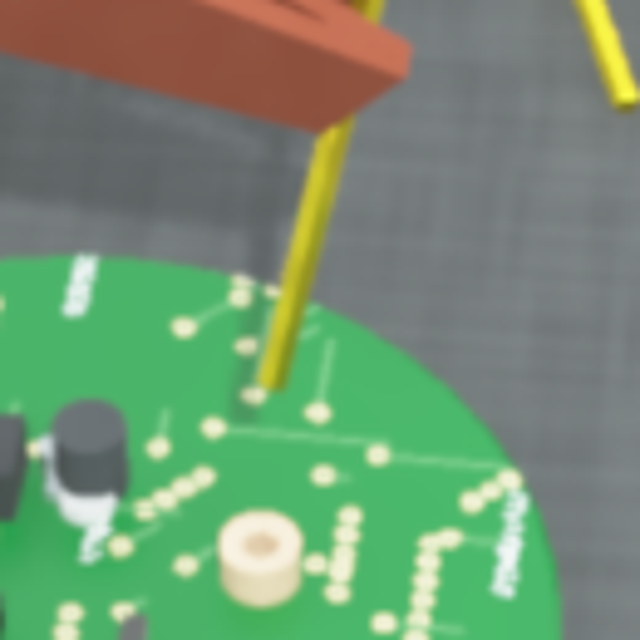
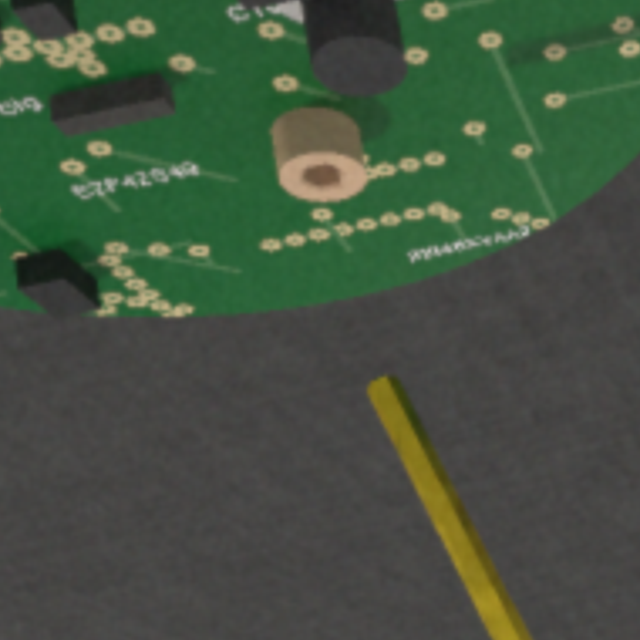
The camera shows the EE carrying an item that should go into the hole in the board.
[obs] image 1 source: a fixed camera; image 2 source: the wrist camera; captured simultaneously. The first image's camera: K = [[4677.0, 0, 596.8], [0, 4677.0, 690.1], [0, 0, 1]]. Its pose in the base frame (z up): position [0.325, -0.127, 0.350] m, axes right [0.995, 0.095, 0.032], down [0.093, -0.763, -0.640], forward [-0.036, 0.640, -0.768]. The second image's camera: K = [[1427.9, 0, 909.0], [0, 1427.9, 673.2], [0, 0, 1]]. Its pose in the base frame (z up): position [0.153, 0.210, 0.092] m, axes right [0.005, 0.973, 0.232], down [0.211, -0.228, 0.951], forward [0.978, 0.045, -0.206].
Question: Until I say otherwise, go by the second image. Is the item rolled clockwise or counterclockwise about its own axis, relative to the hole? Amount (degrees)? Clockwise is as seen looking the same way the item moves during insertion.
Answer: Can't tell exactly from this view: probably between 27 deg clockwise and 11 deg counterclockwise. I'd look again from closer, or from another side.
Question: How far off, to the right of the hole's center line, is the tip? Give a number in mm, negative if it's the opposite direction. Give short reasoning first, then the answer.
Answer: Tip at [381, 381], hole at [323, 177]
Gap along the axis ≈ 20.9 mm
Pushed straight in, it lands at [346, 182]
Its miss has a component of 22.6 px right
Scale that way ≈ 11.23 px/mm
Offset = 22.6 / 11.23 = 2.0 mm
Final answer: 2.0
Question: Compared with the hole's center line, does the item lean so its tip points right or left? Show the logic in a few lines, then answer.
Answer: Tip at [381, 381]
20 mm back along its center line: [479, 574]
If it were straight, that would be at [416, 584]
The difference has a component of 65.0 px right
At about 11.53 px/mm, that's 65.0 / 11.53 = 5.6 mm
Its back end leans asin(5.6 / 20) = 16° that way, so its tip points left
Final answer: Left
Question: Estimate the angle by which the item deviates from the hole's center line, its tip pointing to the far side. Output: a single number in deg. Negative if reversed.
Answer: -7
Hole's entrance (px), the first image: [260, 542]
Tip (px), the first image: [272, 384]
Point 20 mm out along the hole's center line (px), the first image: [255, 402]
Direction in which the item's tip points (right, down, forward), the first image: [-0.24, 0.77, 0.59]
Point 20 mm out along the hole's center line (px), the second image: [355, 370]
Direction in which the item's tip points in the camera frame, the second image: [-0.45, -0.89, 0.00]
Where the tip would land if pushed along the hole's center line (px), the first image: [276, 531]
